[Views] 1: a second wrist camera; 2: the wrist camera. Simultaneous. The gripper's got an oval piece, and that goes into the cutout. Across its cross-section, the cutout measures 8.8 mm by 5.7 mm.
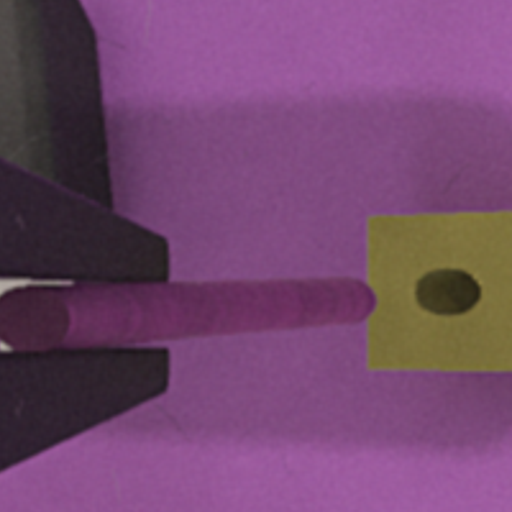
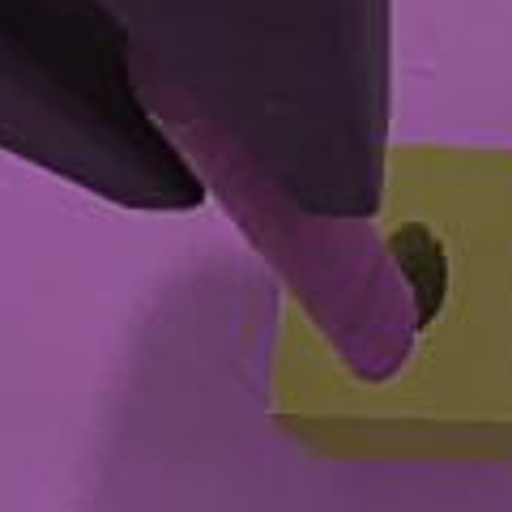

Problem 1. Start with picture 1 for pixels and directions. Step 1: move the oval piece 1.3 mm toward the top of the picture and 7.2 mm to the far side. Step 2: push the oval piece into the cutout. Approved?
No. That move goes the wrong way. Swing the oval piece's tail end 3° toward the top of the picture, pivoting on its tip. Shift the oval piece 1.3 mm toward the top of the picture and 7.2 mm to the near side. Then push it straight in.
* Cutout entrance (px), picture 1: (446, 292)
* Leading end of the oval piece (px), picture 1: (344, 300)
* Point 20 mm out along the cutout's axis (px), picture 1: (343, 288)
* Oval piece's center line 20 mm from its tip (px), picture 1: (213, 308)
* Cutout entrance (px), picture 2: (407, 279)
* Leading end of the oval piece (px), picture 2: (377, 324)
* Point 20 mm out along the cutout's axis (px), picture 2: (325, 160)
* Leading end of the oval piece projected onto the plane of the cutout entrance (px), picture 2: (414, 371)
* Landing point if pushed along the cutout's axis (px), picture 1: (393, 301)
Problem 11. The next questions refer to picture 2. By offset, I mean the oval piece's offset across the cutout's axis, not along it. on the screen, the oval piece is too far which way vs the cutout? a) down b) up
a
